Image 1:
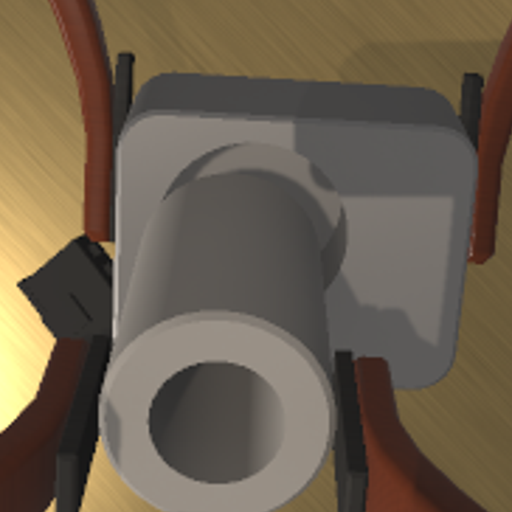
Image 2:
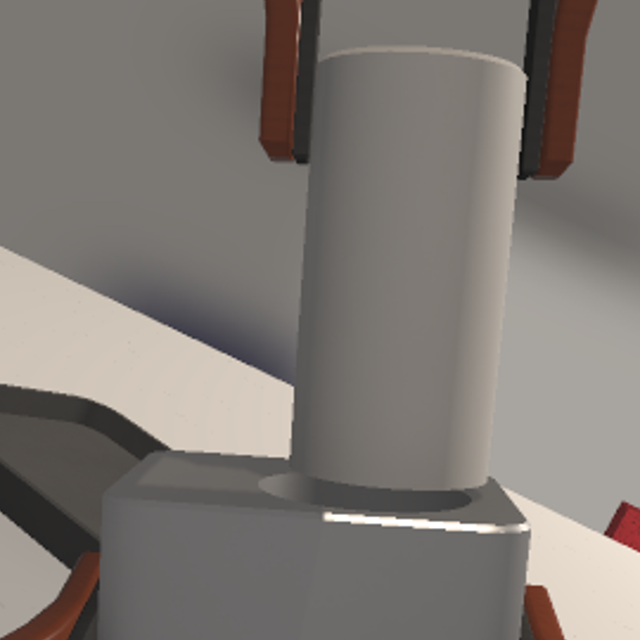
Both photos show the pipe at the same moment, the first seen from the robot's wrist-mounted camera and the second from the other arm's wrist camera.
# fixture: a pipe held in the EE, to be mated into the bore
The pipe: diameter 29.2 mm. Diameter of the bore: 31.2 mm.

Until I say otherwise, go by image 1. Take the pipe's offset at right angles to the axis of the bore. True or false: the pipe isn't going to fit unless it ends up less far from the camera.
True

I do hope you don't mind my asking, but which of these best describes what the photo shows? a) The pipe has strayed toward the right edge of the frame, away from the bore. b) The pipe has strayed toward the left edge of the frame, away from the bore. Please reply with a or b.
b

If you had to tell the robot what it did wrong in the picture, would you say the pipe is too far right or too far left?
I'd say it's too far left.
